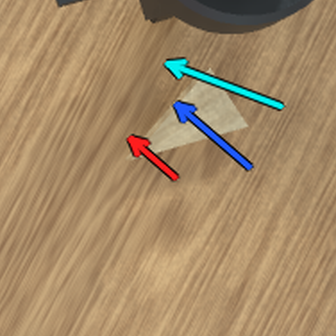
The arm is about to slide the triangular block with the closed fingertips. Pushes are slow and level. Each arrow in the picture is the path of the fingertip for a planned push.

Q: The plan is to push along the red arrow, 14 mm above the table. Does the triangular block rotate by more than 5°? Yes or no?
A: Yes
